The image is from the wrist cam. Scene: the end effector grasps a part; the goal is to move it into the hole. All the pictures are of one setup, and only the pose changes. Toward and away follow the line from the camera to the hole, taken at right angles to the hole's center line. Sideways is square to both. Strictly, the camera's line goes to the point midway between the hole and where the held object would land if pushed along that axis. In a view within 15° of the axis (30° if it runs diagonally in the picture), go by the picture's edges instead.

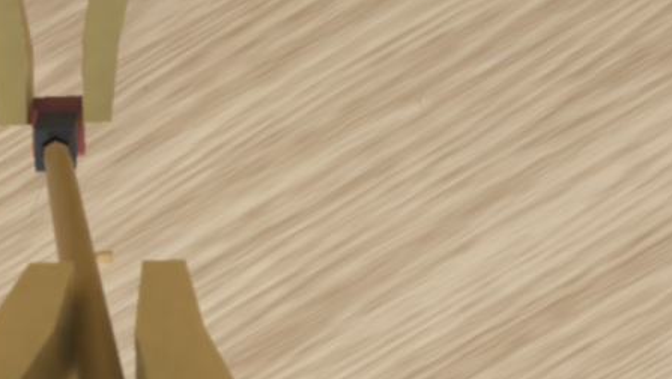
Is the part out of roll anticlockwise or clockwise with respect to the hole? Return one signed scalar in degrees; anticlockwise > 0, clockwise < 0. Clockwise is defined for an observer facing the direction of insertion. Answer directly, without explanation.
0

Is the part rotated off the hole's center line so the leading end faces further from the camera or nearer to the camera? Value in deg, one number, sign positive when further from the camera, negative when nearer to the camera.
-6
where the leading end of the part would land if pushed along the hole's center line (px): [56, 150]
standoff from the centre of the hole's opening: 0.14 cm

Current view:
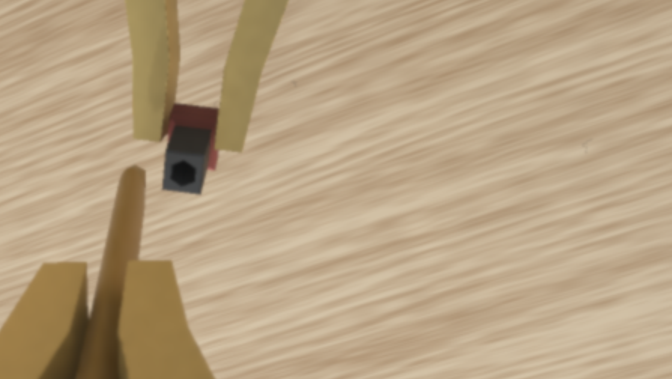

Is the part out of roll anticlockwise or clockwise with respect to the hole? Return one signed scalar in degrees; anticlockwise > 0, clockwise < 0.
+6

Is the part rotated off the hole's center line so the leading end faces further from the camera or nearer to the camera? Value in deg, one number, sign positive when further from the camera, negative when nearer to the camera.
+8
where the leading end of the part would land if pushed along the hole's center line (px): [135, 174]
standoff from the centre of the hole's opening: 0.10 cm

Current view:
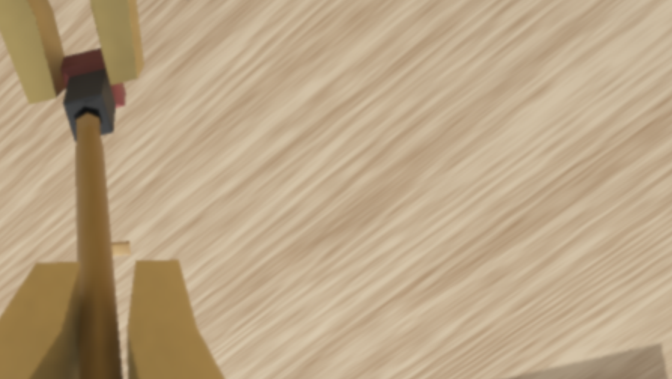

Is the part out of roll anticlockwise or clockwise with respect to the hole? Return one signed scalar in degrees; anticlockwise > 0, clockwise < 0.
-13

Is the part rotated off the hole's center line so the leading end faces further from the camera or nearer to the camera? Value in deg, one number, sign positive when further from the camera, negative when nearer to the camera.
-1
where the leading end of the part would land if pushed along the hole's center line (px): [89, 118]
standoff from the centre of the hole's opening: 0.26 cm

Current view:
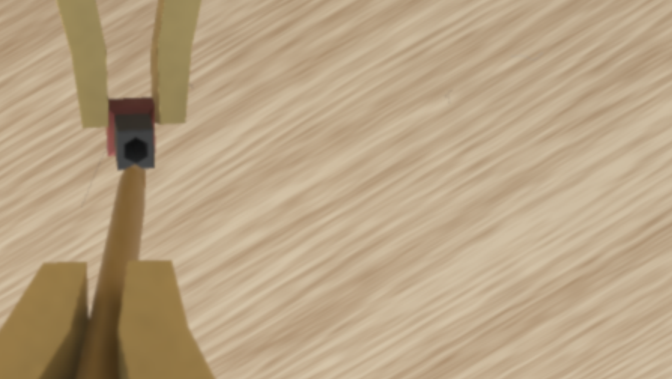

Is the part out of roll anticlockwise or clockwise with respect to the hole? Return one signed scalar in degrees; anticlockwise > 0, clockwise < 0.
0
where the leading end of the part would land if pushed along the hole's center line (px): [130, 157]
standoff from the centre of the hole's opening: 1.21 cm

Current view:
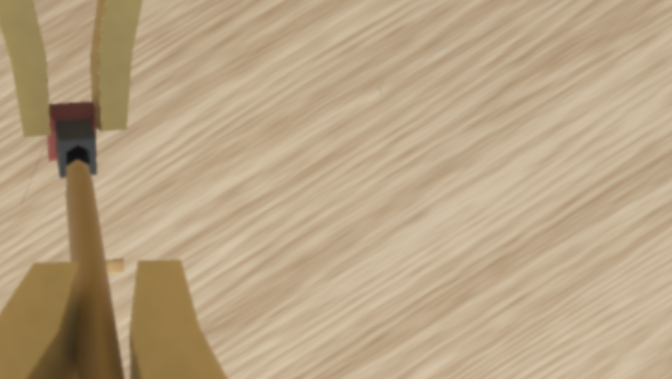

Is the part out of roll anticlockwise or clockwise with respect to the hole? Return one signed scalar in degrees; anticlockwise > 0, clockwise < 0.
0

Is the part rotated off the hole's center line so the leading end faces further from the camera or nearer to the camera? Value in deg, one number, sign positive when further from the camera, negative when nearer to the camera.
+1
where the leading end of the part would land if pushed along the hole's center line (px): [71, 146]
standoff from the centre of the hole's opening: 1.51 cm

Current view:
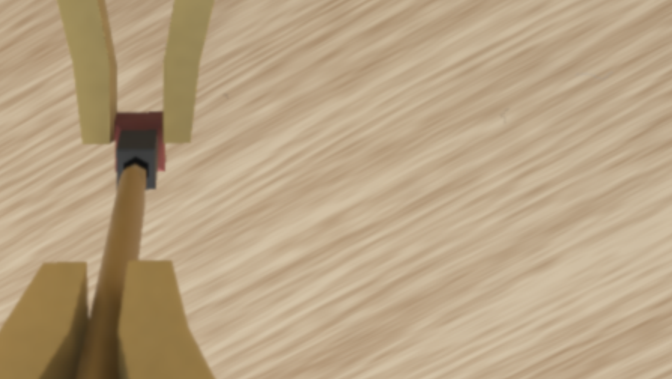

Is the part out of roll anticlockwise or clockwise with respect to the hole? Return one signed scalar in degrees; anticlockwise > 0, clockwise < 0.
0

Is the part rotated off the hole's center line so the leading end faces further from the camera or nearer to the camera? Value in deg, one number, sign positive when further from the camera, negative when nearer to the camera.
0
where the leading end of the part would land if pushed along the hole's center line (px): [135, 170]
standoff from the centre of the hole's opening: 0.35 cm

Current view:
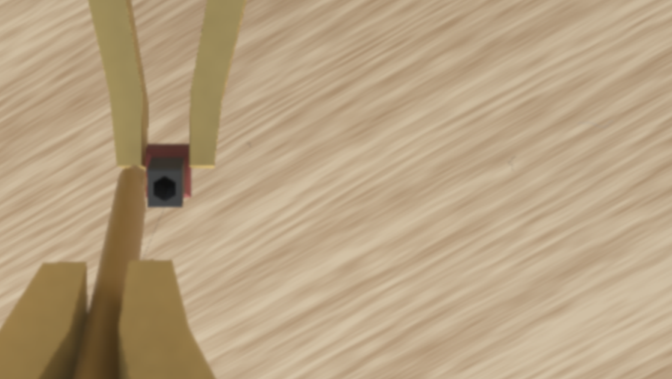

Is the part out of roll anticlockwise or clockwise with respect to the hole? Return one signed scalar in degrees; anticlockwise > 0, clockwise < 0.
+5

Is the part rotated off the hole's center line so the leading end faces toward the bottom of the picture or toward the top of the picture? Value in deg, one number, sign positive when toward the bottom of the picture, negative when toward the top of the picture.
-7
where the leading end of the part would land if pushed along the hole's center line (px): [143, 155]

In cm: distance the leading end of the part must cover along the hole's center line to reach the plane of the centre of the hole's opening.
Unclear when looking along the axis: probably 1.20 to 3.20 cm. A look from the side would settle it.

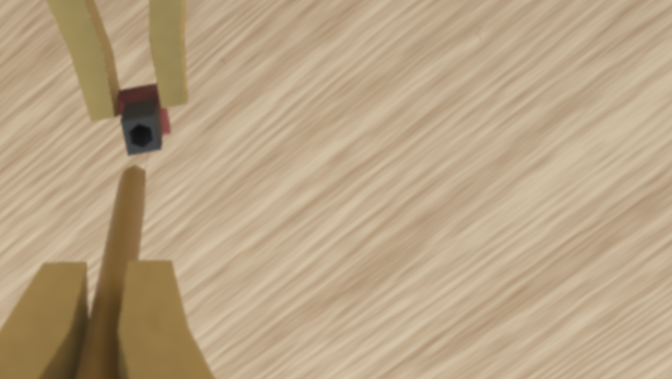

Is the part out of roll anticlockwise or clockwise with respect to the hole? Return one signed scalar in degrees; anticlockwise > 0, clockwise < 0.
-10

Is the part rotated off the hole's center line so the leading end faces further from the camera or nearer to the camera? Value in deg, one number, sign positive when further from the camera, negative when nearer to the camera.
+1
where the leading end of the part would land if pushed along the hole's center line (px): [141, 134]
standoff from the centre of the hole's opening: 2.56 cm
